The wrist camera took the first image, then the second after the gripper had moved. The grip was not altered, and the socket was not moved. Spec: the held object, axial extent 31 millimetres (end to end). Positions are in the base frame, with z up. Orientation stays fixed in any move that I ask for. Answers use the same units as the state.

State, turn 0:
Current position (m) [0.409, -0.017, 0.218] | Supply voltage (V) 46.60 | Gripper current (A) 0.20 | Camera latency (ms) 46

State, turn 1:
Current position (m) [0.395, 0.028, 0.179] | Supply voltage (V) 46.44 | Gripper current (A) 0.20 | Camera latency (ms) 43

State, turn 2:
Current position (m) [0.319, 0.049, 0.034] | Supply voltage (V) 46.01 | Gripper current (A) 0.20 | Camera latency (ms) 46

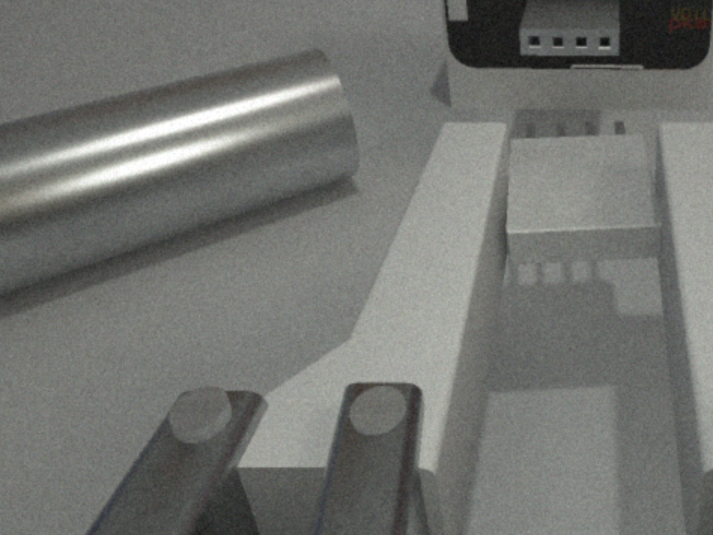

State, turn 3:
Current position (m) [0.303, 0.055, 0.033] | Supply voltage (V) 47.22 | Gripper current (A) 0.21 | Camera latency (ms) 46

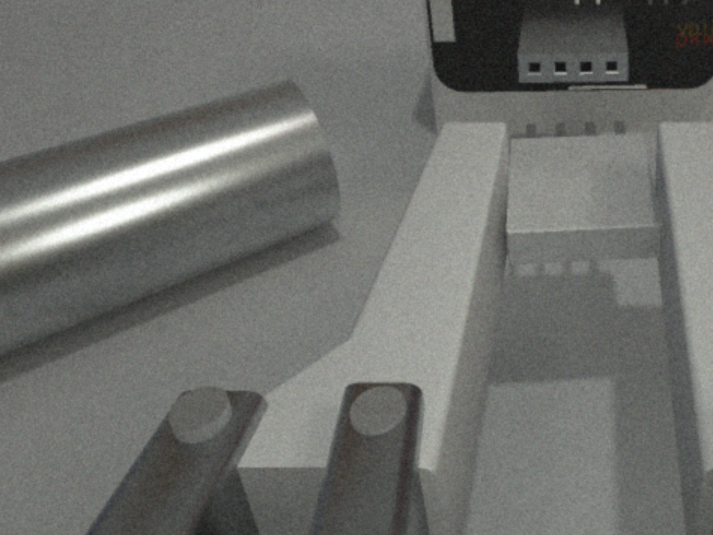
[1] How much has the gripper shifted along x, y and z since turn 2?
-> [-0.016, 0.006, -0.001]
